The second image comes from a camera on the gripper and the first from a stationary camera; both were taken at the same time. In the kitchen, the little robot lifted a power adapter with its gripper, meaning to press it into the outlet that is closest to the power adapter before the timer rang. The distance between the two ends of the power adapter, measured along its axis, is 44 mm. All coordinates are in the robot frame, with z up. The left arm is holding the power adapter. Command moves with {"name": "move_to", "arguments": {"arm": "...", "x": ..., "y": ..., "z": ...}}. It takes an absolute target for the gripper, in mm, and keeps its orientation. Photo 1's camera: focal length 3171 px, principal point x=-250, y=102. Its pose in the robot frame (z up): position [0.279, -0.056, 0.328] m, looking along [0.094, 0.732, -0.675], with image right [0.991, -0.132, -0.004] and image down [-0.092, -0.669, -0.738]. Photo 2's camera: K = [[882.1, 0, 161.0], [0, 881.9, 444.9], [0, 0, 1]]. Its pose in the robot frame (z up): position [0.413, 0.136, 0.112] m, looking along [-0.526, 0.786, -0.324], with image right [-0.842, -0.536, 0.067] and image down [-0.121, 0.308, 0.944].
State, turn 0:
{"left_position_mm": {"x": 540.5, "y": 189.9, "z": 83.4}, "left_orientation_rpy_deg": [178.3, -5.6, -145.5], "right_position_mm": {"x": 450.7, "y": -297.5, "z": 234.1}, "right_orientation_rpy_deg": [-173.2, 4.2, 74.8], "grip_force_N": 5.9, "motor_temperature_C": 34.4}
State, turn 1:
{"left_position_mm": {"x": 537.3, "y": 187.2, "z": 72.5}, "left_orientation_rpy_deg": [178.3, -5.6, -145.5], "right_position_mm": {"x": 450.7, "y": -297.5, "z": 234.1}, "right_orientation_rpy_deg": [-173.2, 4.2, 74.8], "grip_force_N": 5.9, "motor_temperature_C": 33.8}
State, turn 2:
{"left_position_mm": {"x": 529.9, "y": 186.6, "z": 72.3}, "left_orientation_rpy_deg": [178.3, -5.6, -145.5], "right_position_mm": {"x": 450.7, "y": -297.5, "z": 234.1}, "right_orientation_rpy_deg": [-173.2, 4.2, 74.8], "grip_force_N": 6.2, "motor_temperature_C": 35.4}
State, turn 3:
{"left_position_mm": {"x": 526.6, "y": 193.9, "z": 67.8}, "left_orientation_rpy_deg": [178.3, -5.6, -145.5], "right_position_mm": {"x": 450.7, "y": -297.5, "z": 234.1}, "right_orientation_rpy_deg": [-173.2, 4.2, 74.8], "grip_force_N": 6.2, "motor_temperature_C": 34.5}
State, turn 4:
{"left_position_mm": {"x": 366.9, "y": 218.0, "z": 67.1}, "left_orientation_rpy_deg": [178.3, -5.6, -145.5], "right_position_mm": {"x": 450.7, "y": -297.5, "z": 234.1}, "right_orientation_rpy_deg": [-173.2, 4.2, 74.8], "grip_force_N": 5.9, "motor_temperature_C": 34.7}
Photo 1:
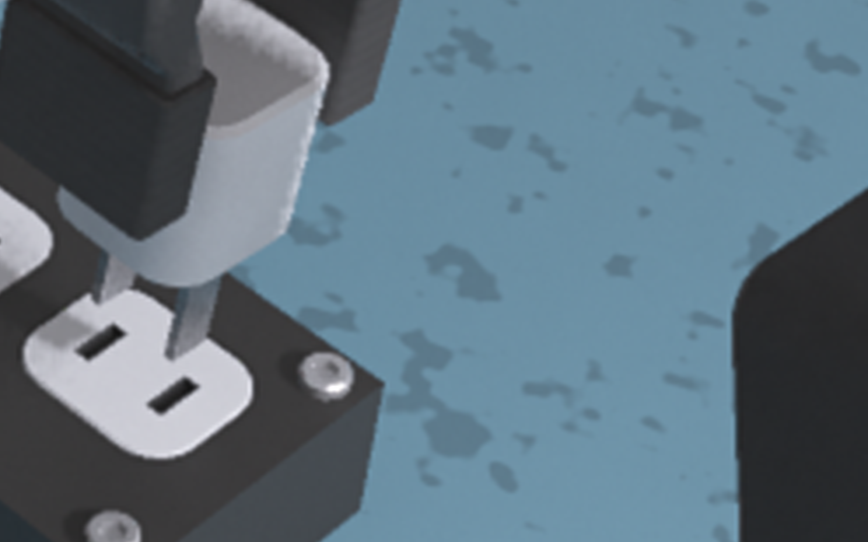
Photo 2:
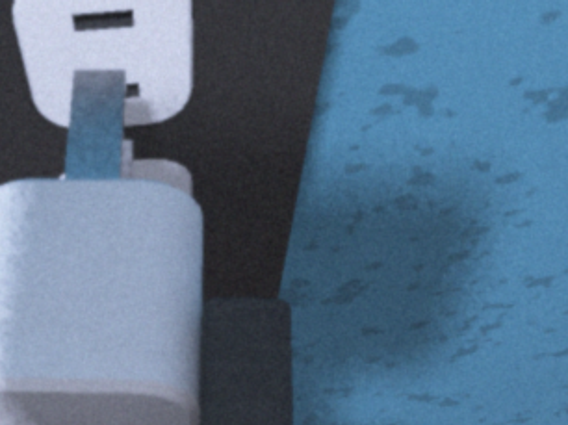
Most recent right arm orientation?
[-173.2, 4.2, 74.8]
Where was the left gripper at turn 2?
{"x": 529.9, "y": 186.6, "z": 72.3}
